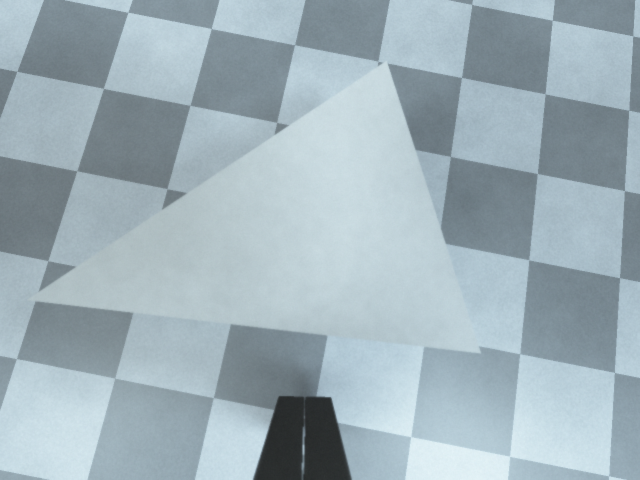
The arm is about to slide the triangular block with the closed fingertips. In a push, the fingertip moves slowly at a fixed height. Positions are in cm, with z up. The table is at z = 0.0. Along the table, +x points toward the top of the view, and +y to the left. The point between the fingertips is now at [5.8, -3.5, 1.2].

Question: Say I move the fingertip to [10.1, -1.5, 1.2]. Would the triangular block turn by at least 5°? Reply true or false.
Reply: true

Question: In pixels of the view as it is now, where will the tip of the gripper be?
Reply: [233, 263]

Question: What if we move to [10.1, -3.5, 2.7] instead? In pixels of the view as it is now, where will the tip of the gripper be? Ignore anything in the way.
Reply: [304, 260]
